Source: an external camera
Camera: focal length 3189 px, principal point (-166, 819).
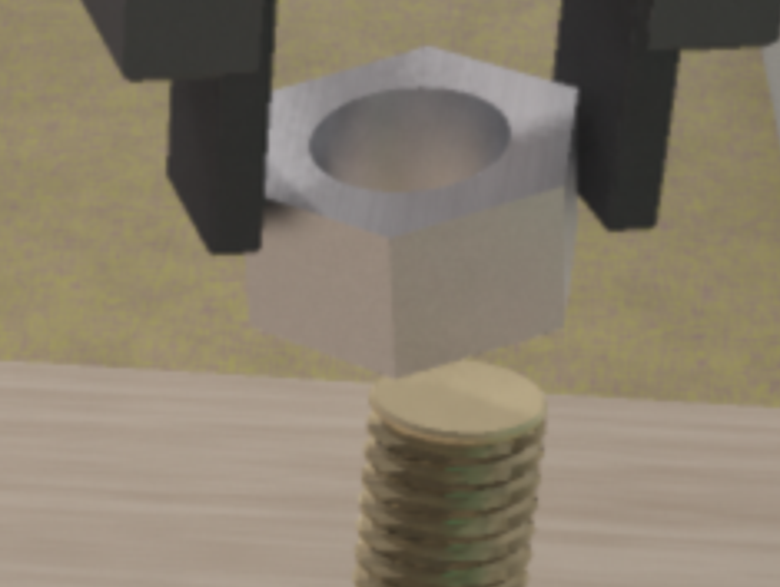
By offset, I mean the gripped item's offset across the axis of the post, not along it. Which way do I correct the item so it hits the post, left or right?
right
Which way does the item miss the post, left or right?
left
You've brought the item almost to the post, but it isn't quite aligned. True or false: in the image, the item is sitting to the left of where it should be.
True
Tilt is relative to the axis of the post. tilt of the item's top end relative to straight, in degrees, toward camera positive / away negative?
+10°
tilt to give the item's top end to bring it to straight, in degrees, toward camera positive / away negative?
-10°
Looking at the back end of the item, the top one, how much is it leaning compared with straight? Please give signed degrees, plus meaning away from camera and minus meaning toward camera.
-10°
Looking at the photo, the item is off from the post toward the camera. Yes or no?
Yes
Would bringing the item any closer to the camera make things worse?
Yes
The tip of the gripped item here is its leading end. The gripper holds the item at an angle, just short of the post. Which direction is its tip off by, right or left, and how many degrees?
Right, 6 degrees
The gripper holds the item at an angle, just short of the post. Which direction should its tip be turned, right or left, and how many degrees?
Left, 6 degrees
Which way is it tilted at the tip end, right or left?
right
